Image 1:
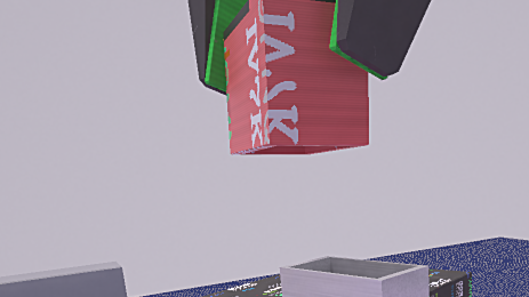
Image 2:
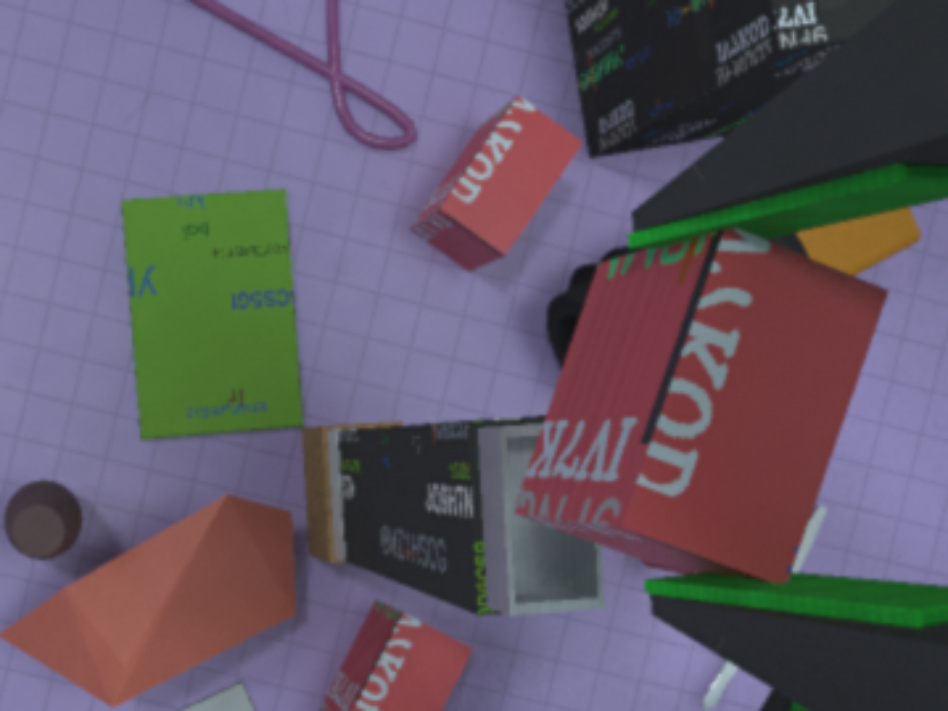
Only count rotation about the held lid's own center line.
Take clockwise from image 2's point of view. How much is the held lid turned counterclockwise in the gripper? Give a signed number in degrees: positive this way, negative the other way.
-23

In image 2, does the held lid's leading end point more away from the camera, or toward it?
Away

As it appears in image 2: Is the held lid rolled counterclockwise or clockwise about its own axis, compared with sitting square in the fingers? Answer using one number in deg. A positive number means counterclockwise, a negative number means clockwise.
-23
